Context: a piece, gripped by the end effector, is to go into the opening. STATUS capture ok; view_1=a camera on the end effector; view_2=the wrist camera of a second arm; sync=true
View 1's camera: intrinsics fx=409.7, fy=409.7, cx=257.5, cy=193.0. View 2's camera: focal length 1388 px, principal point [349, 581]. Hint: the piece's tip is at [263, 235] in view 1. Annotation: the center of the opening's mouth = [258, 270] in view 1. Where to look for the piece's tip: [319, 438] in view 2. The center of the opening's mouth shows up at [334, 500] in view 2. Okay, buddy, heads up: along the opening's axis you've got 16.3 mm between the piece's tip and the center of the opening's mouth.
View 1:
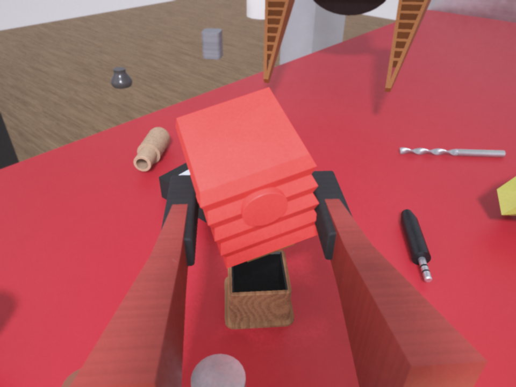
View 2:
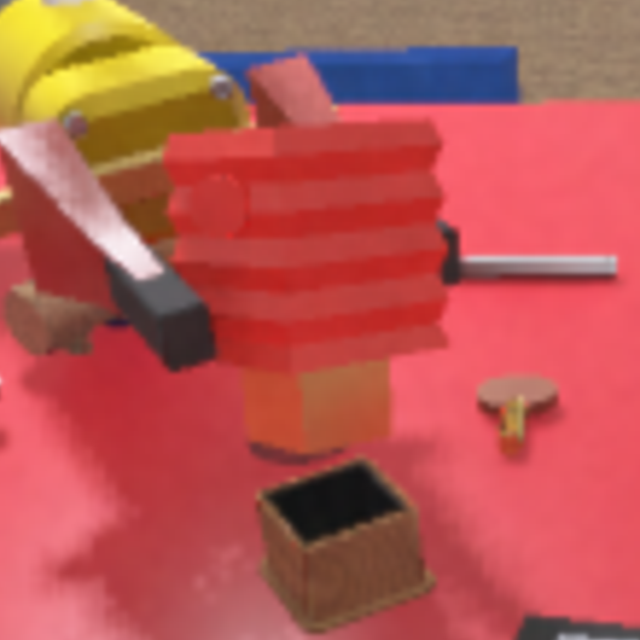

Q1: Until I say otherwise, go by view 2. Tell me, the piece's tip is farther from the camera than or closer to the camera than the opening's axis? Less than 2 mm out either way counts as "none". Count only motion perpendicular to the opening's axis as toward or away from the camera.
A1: Closer
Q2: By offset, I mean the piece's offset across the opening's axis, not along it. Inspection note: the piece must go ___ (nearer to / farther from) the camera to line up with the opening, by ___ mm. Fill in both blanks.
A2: Farther from, 4.1 mm
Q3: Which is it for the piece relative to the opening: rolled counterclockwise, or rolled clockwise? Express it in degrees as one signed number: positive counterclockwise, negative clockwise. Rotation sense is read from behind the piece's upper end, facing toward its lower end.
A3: 13
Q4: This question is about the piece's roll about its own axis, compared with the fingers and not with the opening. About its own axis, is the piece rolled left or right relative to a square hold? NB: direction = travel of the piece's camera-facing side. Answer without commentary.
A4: Right
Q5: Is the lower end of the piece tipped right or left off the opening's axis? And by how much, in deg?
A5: Left, 5 degrees
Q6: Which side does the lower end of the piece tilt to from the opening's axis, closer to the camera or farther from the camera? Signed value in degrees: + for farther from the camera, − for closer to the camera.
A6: -18
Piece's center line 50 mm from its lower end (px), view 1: [240, 146]
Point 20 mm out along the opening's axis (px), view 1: [258, 234]
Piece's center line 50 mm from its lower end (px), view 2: [300, 156]
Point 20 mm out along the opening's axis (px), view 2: [320, 410]
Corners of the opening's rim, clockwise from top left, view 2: [265, 494], [360, 461], [405, 507], [306, 543]
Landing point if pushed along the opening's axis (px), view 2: [331, 512]
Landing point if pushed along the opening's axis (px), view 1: [262, 264]
